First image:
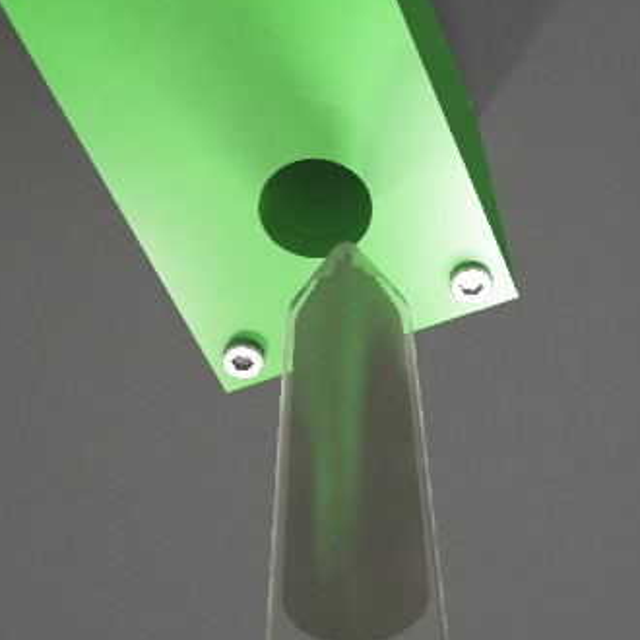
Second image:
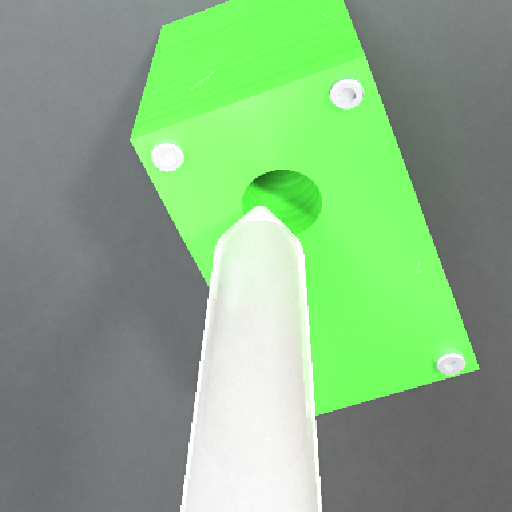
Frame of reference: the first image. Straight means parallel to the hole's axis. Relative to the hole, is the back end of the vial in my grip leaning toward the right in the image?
Yes
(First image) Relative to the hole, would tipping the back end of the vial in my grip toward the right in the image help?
No
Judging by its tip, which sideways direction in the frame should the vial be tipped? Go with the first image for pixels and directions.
Right
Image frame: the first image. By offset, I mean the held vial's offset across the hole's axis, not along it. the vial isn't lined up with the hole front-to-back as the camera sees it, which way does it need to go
forward, toward the camera
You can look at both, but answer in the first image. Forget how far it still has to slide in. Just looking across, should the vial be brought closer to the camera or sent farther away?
closer
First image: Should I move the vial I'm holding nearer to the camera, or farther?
I should move it nearer.
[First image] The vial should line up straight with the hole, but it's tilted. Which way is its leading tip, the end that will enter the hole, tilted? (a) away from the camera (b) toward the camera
b
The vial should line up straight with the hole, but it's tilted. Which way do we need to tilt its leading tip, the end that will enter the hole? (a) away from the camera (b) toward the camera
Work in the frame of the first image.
a
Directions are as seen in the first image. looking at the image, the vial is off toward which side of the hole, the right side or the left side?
the right side
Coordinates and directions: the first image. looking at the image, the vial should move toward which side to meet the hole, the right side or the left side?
the left side
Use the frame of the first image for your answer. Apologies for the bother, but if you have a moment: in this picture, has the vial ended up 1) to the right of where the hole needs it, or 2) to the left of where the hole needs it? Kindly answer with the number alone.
1
